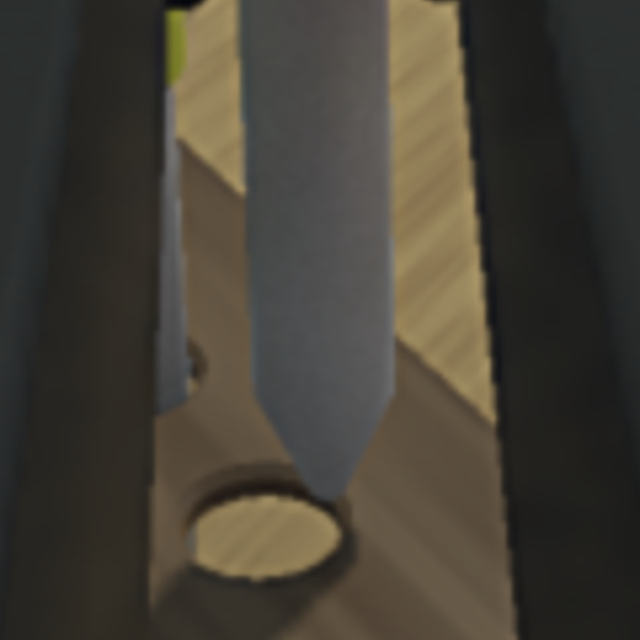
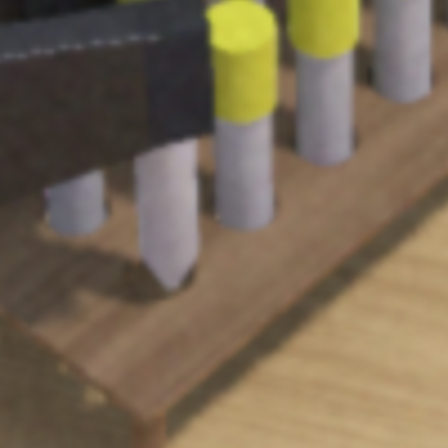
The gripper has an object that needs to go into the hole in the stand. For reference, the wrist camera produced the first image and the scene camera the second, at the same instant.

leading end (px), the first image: [327, 489]
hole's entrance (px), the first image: [261, 518]
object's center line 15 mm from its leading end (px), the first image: [320, 267]
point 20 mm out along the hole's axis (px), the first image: [249, 219]
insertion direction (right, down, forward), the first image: [0.02, 0.92, 0.40]
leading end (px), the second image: [171, 283]
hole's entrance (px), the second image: [160, 271]
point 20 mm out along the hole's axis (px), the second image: [155, 172]
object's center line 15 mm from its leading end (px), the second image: [167, 210]
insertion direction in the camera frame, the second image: [0.05, 0.78, 0.62]
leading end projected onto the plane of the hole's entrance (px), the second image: [171, 290]
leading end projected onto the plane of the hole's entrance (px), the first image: [328, 510]

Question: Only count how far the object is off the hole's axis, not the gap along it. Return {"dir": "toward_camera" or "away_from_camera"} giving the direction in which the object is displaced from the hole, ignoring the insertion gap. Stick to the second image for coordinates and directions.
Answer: {"dir": "toward_camera"}

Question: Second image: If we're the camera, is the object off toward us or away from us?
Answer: toward us
